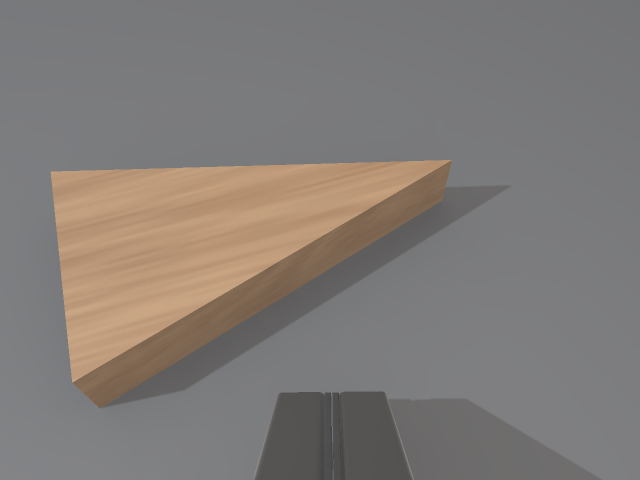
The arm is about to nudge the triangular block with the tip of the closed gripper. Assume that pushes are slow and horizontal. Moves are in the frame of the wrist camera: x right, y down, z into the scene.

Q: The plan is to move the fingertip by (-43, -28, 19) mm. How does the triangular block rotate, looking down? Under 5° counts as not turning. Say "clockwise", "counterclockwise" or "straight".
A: clockwise
